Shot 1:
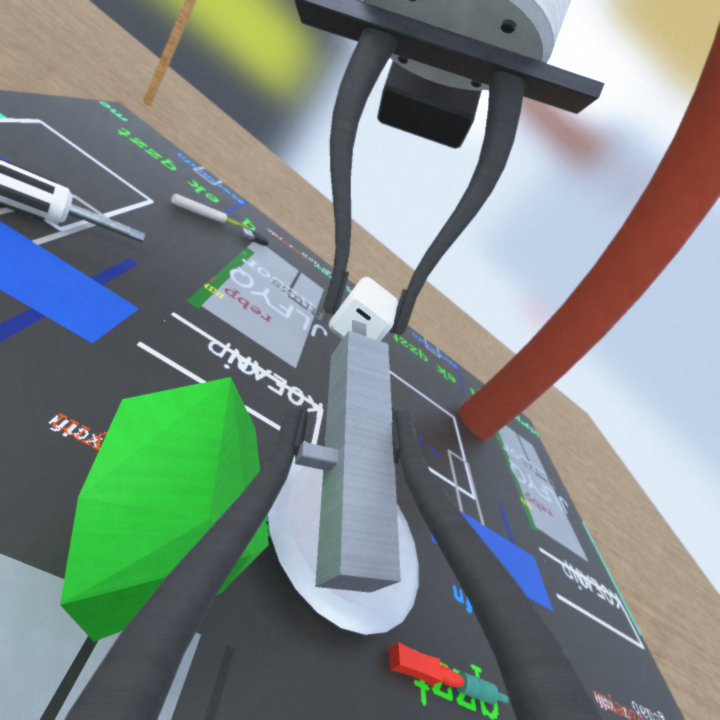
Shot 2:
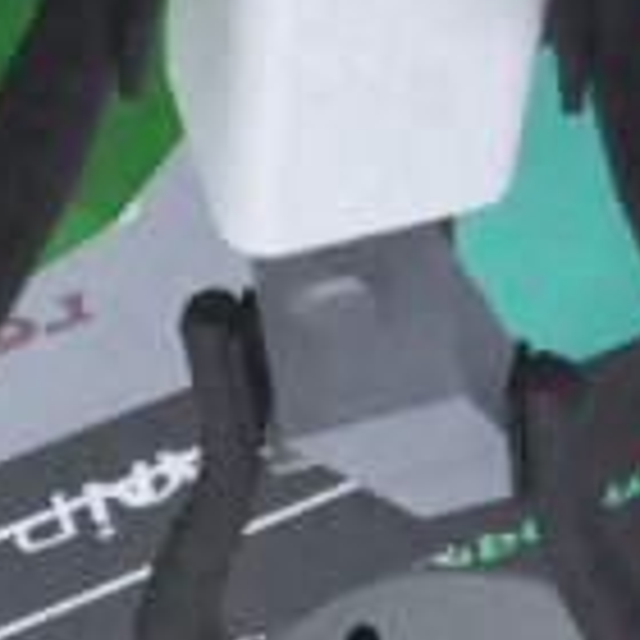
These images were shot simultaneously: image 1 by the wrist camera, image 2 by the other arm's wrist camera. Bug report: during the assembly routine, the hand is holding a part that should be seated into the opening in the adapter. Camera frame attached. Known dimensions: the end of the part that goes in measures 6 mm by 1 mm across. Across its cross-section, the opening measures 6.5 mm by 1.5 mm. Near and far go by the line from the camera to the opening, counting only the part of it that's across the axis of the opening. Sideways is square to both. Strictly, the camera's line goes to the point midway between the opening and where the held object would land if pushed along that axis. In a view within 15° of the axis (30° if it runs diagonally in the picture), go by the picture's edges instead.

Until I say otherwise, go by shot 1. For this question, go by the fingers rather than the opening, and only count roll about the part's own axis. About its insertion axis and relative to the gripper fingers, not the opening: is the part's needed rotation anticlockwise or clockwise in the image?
anticlockwise
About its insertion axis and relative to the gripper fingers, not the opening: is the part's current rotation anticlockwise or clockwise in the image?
clockwise
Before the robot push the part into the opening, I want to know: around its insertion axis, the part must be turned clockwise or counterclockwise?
Clockwise
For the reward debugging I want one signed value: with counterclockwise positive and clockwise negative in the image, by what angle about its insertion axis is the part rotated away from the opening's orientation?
8°
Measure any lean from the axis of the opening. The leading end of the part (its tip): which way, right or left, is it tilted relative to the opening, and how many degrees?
Left, 18°
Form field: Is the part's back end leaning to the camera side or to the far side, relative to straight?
The back end leans 23° to the far side.
